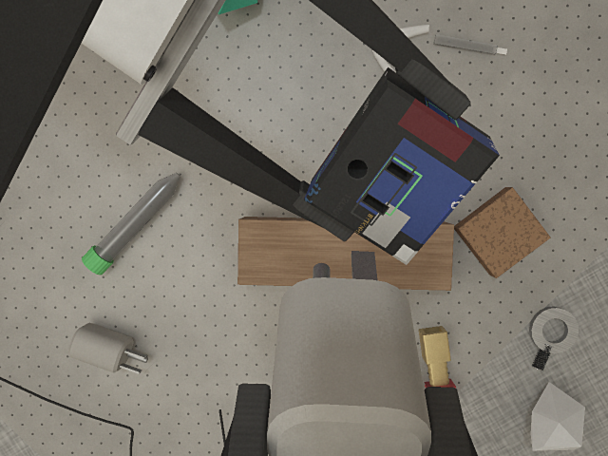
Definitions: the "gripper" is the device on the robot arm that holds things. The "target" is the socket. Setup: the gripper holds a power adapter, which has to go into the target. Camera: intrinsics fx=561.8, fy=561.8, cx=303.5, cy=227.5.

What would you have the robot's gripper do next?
Swing the power adapter's tail end 7 degrees left and 9 degrees toward the camera, pivoting on its leading end. Twist it 29 degrees clockwise, as seen from its tail end. Shift the power adapter 5.2 mm right and 18.4 mm toward the camera. Then guide it straight in.
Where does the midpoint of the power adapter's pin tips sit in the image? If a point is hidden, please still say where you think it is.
(342, 269)
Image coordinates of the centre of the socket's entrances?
(373, 179)
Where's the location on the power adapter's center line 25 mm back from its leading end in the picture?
(344, 334)
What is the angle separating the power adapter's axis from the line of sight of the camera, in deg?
40 degrees
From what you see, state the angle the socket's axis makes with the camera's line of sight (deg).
21 degrees
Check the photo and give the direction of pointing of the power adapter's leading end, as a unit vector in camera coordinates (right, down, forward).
[0.04, -0.58, 0.81]
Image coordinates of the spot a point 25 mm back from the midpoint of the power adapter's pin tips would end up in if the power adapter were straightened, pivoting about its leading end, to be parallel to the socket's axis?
(333, 320)
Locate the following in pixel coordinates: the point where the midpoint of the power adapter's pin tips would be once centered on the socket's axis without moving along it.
(369, 212)
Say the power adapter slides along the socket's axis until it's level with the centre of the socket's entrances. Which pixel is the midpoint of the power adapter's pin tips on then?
(349, 231)
